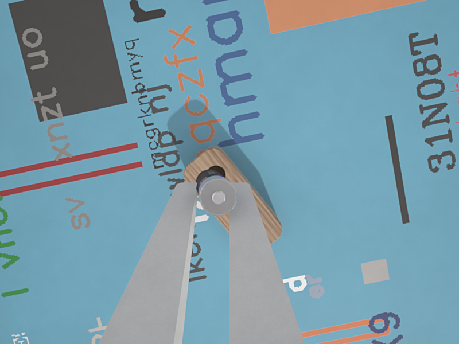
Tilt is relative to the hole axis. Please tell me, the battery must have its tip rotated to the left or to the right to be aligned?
To the right.
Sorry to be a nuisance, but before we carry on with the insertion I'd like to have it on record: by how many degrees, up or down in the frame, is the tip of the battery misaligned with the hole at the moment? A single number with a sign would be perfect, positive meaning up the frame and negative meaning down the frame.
-3°
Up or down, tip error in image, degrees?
Down 3°
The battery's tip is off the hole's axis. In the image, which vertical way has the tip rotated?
Down
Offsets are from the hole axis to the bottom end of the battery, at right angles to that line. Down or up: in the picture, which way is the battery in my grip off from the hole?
up
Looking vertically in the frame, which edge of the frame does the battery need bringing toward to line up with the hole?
The bottom edge
